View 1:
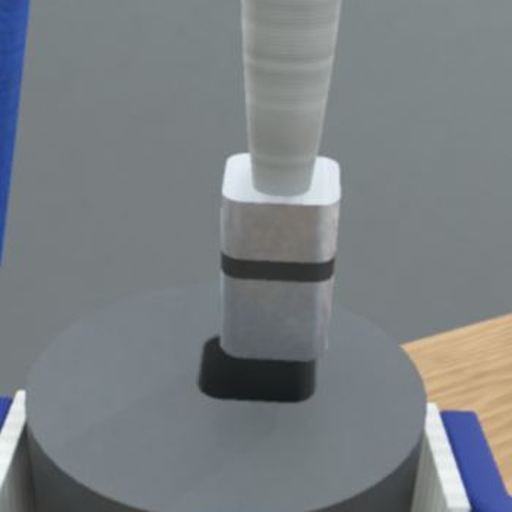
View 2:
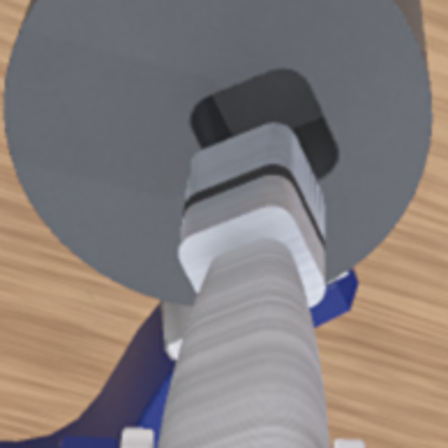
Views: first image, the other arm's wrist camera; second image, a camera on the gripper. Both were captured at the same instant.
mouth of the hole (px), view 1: [257, 366]
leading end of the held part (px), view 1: [274, 332]
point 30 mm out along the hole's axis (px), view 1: [269, 89]
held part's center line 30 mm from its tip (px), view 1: [289, 33]
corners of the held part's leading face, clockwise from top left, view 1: [227, 304], [323, 309], [323, 362], [221, 356]
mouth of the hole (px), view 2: [264, 139]
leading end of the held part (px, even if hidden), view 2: [256, 182]
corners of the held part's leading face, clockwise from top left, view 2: [185, 157], [284, 117], [326, 206], [230, 243]
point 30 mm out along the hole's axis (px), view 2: [253, 301]
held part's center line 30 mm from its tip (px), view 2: [247, 354]
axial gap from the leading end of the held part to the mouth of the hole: 5.2 mm
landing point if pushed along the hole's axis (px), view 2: [258, 157]
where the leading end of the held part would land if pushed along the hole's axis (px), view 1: [271, 374]
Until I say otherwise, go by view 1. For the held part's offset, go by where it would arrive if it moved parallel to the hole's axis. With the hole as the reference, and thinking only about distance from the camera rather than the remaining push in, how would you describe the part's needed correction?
Further from the camera
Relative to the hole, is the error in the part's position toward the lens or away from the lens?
Toward the lens
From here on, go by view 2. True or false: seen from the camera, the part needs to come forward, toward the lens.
True
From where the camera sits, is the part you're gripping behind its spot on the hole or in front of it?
Behind
